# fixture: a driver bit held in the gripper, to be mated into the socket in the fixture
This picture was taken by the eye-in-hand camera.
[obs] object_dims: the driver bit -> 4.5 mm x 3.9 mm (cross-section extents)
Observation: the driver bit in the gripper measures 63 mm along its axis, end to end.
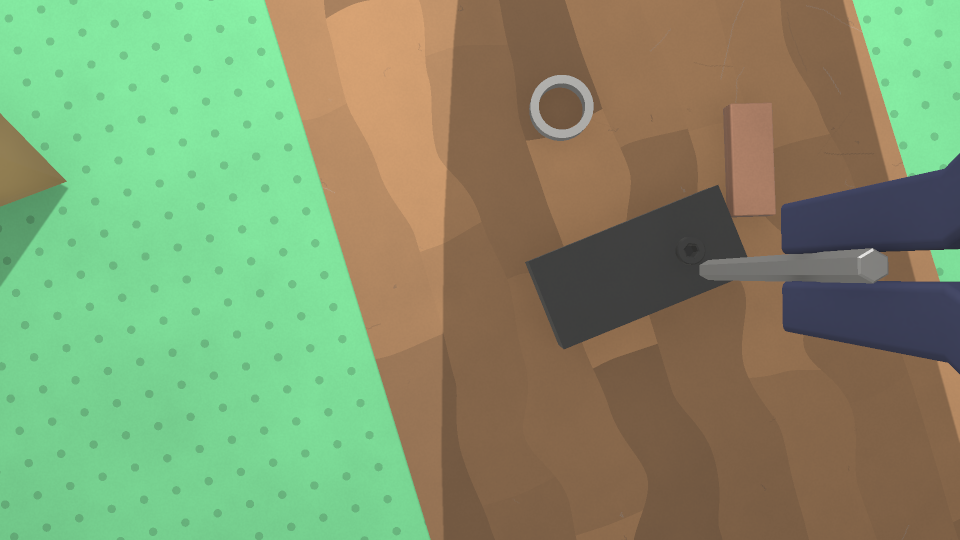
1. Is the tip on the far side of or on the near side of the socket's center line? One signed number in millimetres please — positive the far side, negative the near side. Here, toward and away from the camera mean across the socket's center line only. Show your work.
Tip at (707, 270), socket at (691, 250)
Gap along the axis ≈ 82.0 mm
Pushed straight in, it lands at (623, 270)
Its miss has a component of 69.2 px to the near side
Scale that way ≈ 2.86 px/mm
Offset = 69.2 / 2.86 = 24.2 mm
Answer: -24.2

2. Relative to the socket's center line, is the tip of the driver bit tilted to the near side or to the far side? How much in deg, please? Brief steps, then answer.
Tip at (707, 270)
50 mm back along its center line: (823, 267)
If it were straight, that would be at (830, 269)
The difference has a component of 7.2 px to the near side
At about 6.8 px/mm, that's 7.2 / 6.8 = 1.1 mm
Its back end leans asin(1.1 / 50) = 1° that way, so its tip points to the far side
Answer: far side, 1°

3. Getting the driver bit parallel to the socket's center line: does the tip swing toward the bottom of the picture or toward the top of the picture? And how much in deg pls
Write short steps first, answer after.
Tip at (707, 270)
50 mm back along its center line: (823, 267)
If it were straight, that would be at (830, 269)
The difference has a component of 2.5 px toward the top of the picture
At about 6.85 px/mm, that's 2.5 / 6.85 = 0.4 mm
Its back end leans asin(0.4 / 50) = 0° that way
Answer: 0°

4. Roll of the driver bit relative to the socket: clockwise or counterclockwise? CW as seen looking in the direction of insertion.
clockwise
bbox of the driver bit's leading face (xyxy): [699, 260, 716, 279]
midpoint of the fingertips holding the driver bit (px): (803, 267)
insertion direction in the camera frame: [-0.01, 0.01, 1.00]
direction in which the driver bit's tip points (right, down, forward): [0.01, 0.01, 1.00]
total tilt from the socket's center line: 1°
